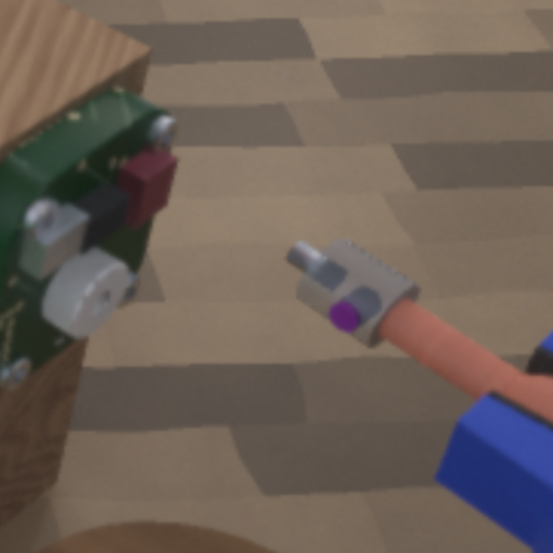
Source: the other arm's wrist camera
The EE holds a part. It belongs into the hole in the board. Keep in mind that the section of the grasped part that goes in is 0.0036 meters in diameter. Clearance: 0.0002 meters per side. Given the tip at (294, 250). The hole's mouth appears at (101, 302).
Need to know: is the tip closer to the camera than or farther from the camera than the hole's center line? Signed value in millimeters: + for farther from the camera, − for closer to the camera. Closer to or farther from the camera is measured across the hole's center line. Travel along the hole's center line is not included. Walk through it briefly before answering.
Tip at (294, 250), hole at (101, 302)
Gap along the axis ≈ 15.9 mm
Pushed straight in, it lands at (201, 199)
Its miss has a component of 26.9 px farther from the camera
Scale that way ≈ 2.49 px/mm
Offset = 26.9 / 2.49 = 10.8 mm
Answer: 10.8
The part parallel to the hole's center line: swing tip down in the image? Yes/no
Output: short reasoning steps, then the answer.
Tip at (294, 250)
30 mm back along its center line: (479, 374)
If it were straight, that would be at (490, 359)
The difference has a component of 17.8 px down in the image
At about 7.62 px/mm, that's 17.8 / 7.62 = 2.3 mm
Its back end leans asin(2.3 / 30) = 4° that way, so its tip points up in the image
Answer: Yes
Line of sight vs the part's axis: 72°
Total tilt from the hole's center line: 4°
